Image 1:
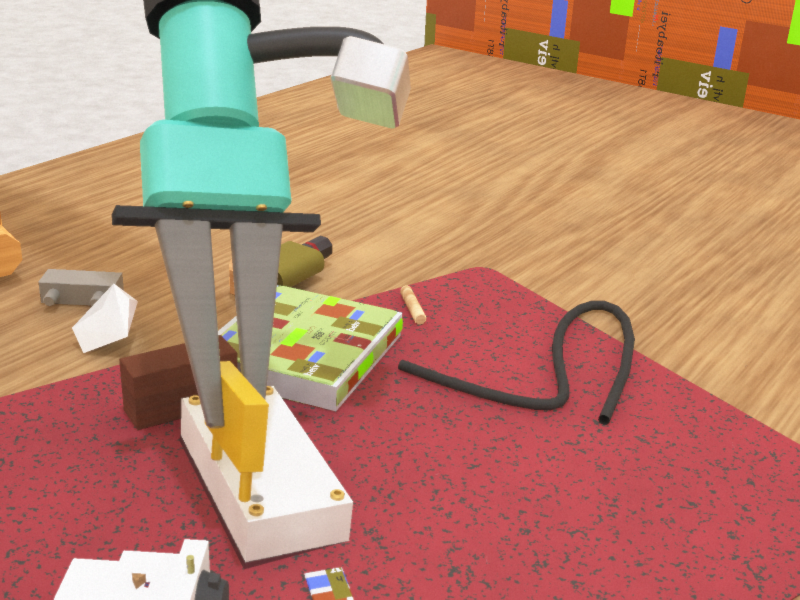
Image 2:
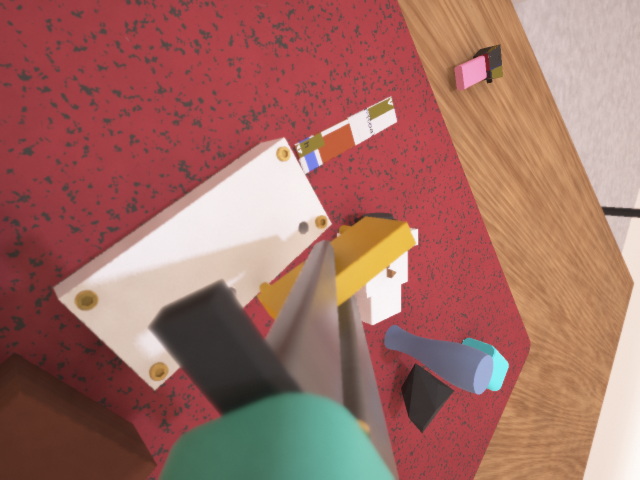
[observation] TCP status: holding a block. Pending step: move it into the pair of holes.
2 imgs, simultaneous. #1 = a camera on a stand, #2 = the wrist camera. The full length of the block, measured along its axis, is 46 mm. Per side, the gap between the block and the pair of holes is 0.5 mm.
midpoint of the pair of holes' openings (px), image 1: [240, 468]
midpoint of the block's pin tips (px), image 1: [229, 478]
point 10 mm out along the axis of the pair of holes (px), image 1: [241, 450]
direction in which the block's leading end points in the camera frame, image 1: [-0.11, 0.97, 0.23]
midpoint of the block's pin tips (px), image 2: [305, 257]
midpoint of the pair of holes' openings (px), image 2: [269, 259]
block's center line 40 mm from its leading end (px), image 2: [347, 274]
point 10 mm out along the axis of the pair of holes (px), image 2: [281, 261]
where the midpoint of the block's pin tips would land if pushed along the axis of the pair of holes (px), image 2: [299, 256]
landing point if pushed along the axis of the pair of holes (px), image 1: [229, 488]
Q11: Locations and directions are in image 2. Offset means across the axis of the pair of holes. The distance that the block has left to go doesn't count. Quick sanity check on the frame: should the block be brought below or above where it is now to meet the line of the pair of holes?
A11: Below
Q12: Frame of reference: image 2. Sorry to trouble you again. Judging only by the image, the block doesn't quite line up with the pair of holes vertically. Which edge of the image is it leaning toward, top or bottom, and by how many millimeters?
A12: Top, 4.1 mm
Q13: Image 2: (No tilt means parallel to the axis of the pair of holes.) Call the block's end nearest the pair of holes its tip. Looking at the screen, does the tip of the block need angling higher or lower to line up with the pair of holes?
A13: Lower
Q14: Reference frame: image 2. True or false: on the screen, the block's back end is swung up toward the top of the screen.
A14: False
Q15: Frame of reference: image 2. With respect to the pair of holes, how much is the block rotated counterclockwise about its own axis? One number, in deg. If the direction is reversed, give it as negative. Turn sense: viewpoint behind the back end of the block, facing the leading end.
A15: -3
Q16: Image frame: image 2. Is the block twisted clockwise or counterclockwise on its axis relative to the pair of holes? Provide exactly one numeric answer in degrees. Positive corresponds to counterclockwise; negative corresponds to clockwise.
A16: -3
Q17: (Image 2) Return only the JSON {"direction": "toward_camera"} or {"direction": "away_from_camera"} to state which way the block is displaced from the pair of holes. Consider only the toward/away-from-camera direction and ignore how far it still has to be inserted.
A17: {"direction": "away_from_camera"}
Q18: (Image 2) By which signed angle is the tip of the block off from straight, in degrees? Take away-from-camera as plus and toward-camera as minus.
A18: +11°
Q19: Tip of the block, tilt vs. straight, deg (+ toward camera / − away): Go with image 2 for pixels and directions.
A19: -11°
